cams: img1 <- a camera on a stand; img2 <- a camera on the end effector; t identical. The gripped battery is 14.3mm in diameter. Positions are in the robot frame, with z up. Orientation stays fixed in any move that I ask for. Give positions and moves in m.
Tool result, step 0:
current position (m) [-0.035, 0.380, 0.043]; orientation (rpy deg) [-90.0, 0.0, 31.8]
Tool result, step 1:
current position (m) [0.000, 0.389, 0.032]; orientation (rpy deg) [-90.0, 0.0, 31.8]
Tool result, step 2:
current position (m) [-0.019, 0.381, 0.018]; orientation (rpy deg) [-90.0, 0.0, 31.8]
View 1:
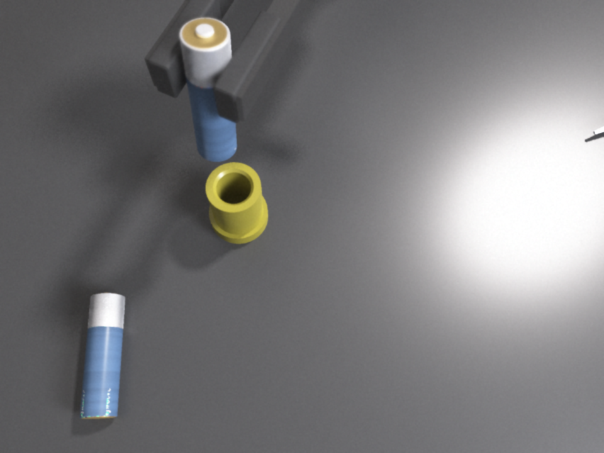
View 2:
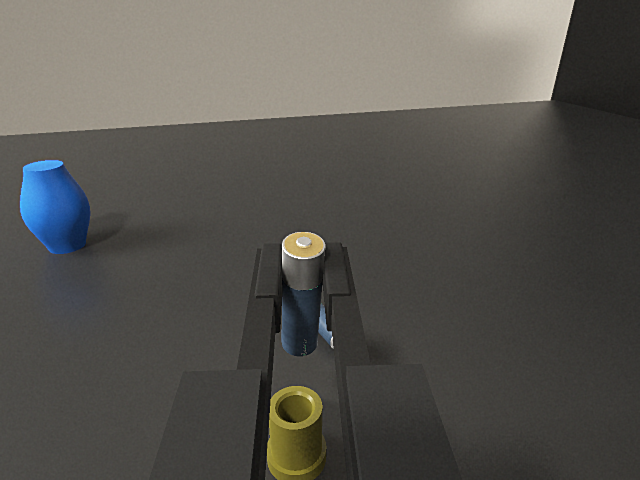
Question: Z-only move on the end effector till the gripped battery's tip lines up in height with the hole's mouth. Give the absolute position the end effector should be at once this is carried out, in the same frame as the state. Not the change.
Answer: [-0.019, 0.381, -0.016]
